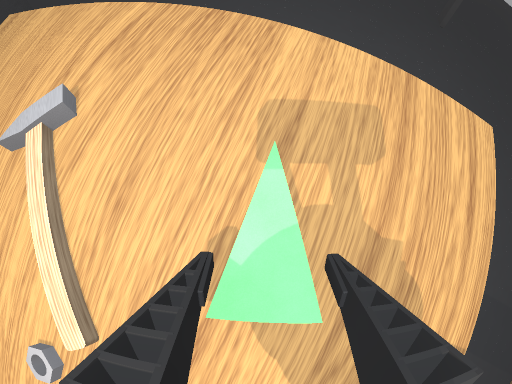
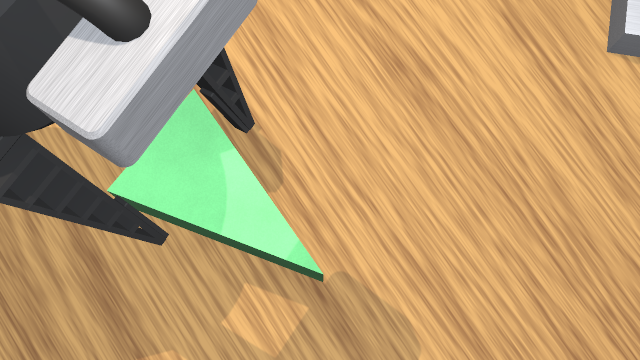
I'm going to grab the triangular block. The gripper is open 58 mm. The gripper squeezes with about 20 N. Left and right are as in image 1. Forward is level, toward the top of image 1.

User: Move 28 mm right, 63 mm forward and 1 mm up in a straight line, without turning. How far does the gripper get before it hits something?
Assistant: All the way
